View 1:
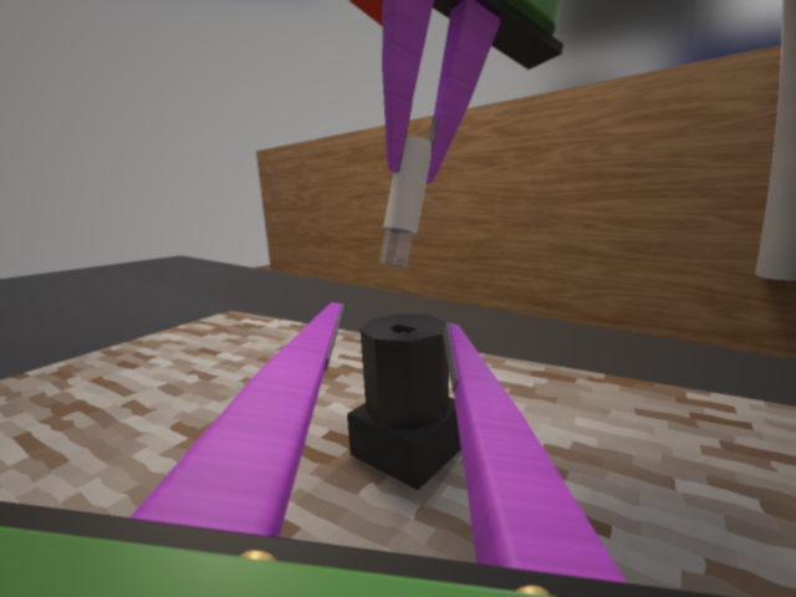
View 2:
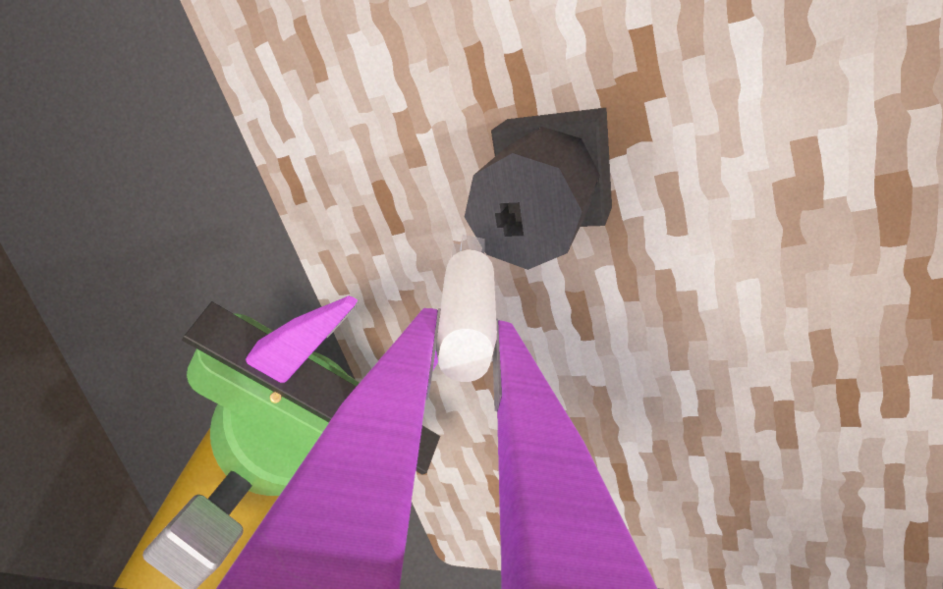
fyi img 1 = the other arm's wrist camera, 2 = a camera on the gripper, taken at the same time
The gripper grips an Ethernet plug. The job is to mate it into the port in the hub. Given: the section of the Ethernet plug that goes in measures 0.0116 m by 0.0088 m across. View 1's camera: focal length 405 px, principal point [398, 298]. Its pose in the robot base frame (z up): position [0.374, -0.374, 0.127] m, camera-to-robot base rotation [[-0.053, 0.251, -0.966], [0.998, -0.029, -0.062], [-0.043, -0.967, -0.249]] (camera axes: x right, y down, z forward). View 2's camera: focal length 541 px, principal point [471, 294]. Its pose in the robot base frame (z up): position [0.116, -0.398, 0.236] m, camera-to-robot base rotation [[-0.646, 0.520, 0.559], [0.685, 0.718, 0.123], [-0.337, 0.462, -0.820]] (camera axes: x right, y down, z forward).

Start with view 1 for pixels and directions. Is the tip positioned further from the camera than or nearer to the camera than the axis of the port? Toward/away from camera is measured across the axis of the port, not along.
Nearer
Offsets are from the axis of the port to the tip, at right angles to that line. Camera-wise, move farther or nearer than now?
Farther
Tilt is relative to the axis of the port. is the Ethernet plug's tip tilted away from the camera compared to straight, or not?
no
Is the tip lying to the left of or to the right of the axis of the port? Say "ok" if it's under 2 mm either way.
Left
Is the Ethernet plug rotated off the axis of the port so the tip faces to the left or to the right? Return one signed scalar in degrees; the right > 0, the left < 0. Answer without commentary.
-13.4
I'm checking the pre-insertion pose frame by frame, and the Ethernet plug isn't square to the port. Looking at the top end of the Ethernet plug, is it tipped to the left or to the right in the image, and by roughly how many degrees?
To the right, about 13.4°
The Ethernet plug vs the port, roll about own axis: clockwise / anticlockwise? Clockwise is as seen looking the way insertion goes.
Clockwise
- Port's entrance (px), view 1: [403, 328]
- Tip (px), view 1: [393, 266]
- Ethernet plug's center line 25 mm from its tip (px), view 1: [403, 209]
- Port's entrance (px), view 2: [511, 219]
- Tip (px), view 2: [469, 253]
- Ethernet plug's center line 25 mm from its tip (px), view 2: [468, 292]
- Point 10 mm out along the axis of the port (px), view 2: [503, 230]
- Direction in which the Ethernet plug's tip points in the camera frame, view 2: [0.02, -0.47, 0.88]
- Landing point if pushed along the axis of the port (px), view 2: [499, 219]
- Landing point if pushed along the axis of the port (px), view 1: [396, 331]
